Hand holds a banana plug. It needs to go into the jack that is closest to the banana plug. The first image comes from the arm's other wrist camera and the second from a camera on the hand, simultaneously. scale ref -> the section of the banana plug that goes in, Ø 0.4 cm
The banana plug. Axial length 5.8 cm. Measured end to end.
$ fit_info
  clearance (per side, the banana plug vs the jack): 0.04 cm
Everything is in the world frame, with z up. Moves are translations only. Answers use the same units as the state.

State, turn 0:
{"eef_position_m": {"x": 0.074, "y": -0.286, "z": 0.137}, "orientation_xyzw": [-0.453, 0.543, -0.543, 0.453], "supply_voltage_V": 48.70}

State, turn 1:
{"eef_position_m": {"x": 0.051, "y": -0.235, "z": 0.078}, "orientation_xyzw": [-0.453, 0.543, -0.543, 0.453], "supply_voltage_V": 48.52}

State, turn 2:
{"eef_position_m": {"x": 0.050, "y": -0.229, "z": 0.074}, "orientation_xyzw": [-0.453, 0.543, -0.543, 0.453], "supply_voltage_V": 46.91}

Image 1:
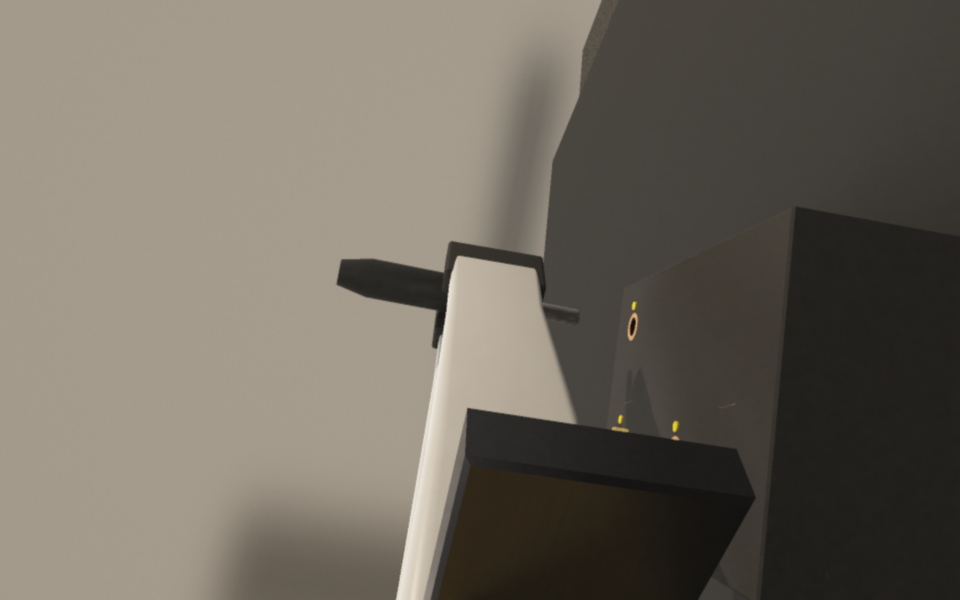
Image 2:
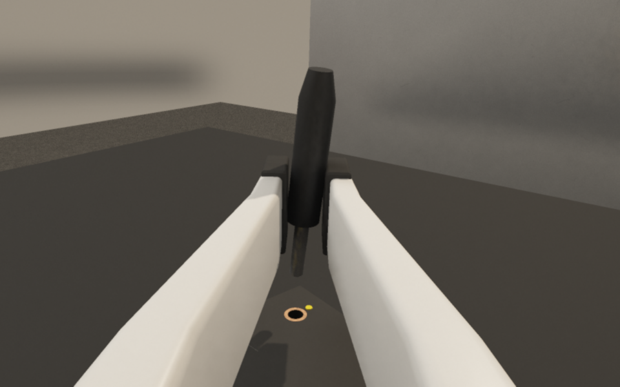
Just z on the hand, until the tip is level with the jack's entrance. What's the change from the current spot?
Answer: {"x": 0.000, "y": 0.000, "z": -0.014}

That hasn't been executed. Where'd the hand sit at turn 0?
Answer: {"x": 0.074, "y": -0.286, "z": 0.137}

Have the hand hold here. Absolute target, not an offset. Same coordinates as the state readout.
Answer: {"x": 0.050, "y": -0.229, "z": 0.074}
